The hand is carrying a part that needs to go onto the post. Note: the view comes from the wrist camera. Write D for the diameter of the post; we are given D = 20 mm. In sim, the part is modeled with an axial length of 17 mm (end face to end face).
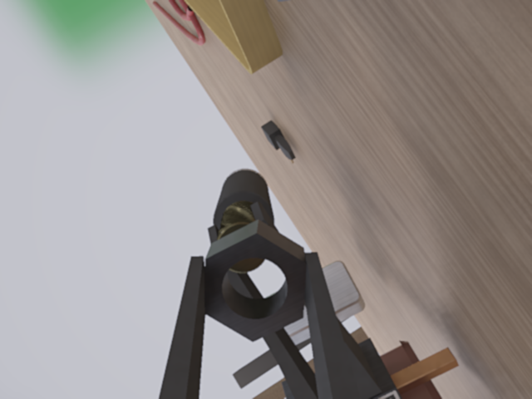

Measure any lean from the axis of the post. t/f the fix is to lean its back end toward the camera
true

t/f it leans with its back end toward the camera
false

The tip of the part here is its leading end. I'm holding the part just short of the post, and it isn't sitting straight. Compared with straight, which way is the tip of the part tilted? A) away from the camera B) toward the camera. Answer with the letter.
B

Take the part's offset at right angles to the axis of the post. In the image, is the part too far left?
No

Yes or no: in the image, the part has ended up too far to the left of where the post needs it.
No

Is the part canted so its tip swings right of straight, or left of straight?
Right

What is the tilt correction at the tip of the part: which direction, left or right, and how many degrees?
Left, 3°

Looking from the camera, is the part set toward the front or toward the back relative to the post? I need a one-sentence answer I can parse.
It is set toward the back.

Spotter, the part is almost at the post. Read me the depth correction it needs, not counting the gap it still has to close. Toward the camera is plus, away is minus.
+5.2 mm
